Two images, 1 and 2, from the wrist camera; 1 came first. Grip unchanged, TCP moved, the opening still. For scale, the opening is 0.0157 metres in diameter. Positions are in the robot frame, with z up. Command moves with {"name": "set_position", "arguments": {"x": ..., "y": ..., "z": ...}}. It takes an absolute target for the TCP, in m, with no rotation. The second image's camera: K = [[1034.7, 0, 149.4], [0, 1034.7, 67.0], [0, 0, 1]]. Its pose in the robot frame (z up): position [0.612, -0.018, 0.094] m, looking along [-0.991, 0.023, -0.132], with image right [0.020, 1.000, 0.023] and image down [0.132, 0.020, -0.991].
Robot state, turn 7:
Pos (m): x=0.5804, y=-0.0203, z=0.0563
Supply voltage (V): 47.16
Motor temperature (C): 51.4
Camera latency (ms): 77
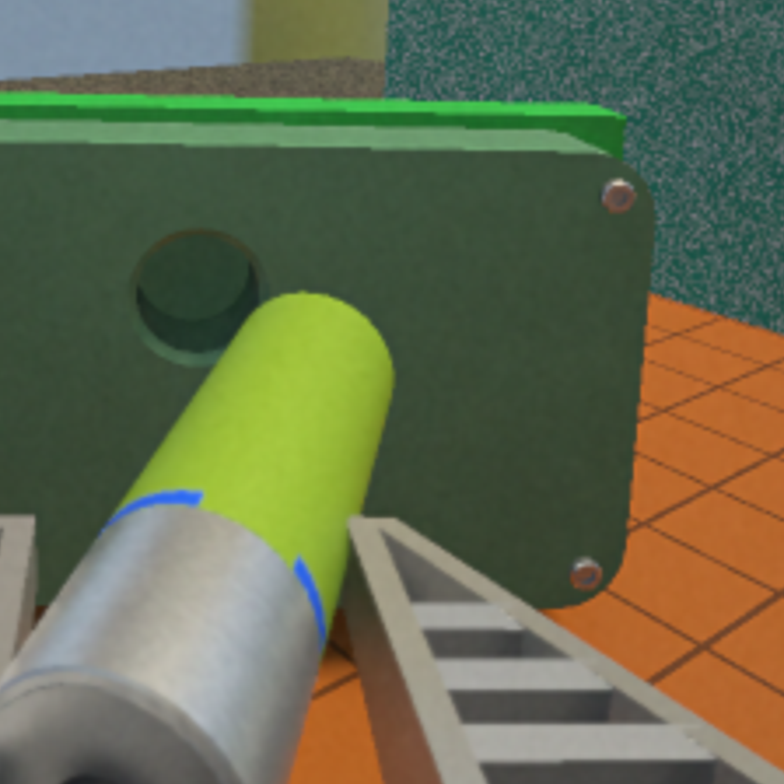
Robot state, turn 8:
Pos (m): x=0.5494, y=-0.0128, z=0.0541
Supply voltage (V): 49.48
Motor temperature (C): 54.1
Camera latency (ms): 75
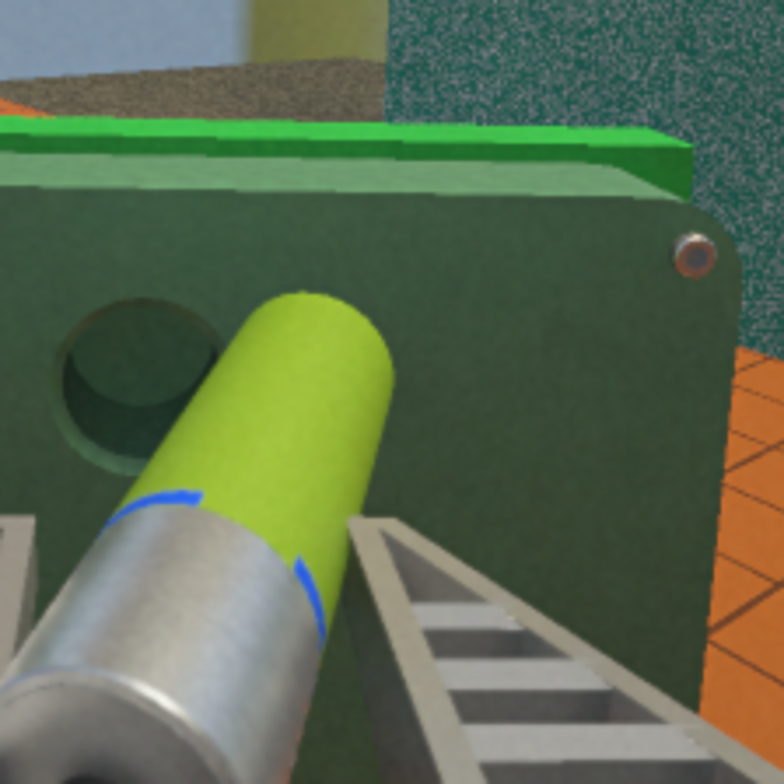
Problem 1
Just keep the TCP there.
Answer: {"name": "set_position", "arguments": {"x": 0.5494, "y": -0.0128, "z": 0.0541}}

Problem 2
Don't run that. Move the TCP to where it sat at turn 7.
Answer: {"name": "set_position", "arguments": {"x": 0.5804, "y": -0.0203, "z": 0.0563}}

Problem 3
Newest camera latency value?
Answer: 75 ms
